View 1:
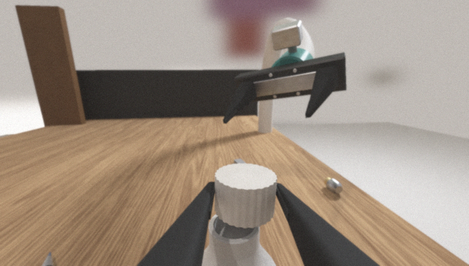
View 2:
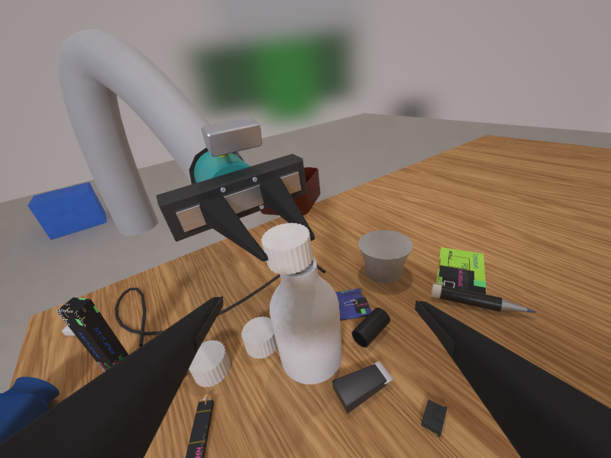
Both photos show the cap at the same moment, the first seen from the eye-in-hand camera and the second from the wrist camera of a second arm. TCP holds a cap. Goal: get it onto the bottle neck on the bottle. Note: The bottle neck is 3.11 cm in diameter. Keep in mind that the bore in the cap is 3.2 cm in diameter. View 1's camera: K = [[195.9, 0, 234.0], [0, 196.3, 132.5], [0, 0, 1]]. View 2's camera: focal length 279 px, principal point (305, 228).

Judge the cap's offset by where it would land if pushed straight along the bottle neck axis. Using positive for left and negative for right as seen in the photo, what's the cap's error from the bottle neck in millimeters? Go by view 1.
-6.2 mm
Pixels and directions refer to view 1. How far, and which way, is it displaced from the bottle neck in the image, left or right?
6.2 mm right
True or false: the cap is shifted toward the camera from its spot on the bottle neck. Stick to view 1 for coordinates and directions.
False
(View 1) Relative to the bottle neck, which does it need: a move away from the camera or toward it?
toward
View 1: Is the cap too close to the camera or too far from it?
Too far
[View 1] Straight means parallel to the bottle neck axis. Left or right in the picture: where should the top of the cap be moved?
Left
